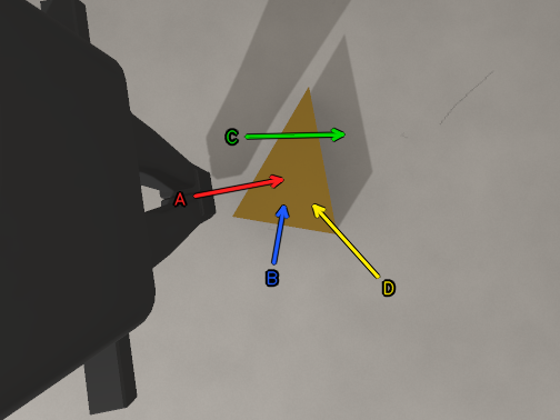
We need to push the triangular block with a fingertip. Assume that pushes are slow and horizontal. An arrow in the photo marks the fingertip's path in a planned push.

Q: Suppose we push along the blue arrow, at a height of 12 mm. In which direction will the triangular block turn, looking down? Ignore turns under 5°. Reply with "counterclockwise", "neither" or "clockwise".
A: neither
